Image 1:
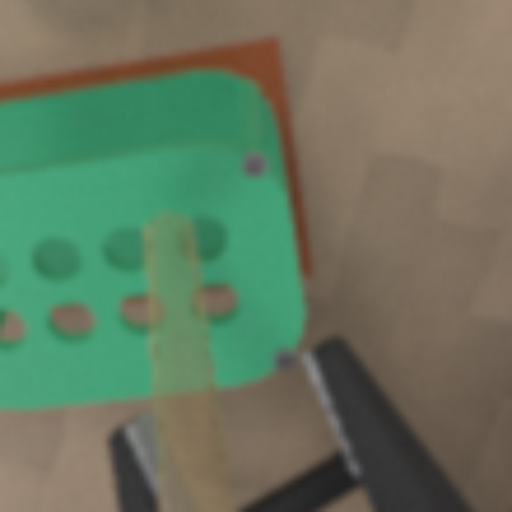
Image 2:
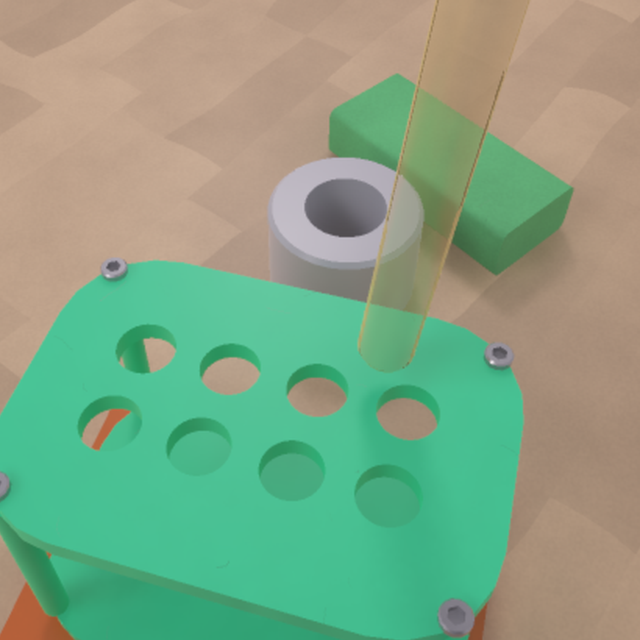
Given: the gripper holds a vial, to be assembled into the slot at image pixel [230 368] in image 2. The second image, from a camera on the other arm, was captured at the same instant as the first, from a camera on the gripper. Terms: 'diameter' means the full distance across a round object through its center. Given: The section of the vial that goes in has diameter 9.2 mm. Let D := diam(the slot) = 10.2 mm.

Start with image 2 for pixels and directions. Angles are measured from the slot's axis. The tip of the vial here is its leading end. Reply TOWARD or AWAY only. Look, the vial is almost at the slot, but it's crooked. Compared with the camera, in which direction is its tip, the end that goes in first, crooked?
AWAY
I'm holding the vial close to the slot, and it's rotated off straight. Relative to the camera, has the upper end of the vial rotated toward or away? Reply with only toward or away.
toward
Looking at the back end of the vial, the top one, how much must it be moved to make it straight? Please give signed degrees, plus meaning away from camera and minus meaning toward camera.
+4°
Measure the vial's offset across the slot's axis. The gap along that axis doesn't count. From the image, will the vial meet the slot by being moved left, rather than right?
Yes
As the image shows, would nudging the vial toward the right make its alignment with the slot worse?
Yes
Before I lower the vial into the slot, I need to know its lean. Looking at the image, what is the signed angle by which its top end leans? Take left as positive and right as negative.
-4°
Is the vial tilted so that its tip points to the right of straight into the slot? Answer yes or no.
no
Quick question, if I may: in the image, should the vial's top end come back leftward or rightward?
It should come back 4° leftward.
